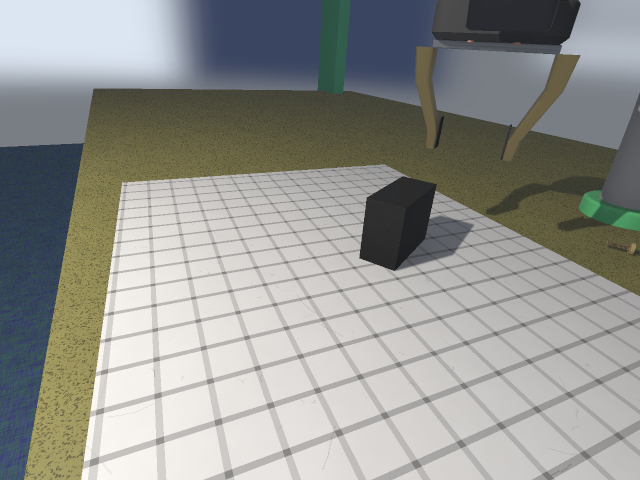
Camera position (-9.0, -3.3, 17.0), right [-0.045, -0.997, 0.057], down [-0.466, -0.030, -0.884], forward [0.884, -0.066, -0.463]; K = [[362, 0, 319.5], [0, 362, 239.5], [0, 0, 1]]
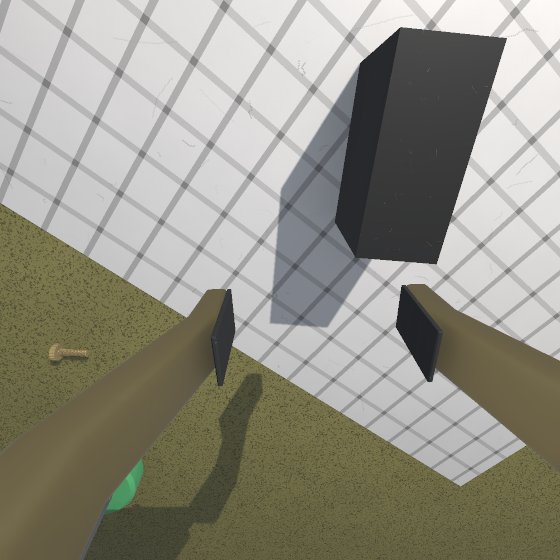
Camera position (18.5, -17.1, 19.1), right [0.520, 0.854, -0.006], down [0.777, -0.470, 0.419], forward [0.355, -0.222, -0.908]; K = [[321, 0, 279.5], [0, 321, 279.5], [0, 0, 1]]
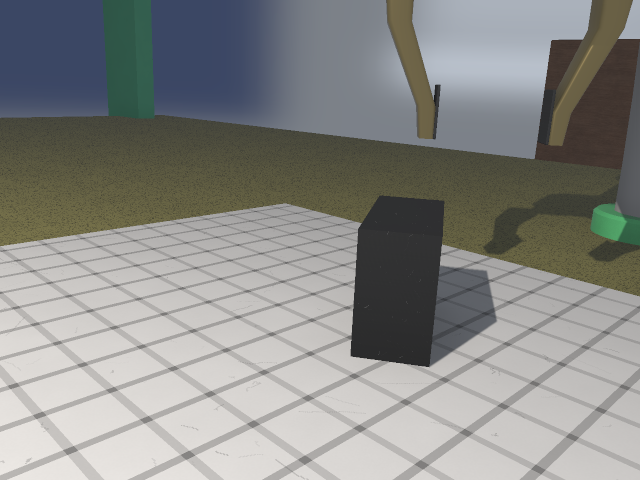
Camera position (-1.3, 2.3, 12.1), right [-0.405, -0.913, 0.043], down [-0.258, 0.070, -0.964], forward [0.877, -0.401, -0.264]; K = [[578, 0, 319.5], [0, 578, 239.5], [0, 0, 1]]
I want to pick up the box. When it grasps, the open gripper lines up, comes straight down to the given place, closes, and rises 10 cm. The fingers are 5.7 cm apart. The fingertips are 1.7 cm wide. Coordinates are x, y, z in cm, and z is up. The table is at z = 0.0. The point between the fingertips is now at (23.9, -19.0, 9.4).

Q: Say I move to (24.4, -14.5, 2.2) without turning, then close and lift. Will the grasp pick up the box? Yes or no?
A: Yes

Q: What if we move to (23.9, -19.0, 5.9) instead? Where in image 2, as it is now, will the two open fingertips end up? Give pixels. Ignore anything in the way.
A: (244, 270) and (372, 267)
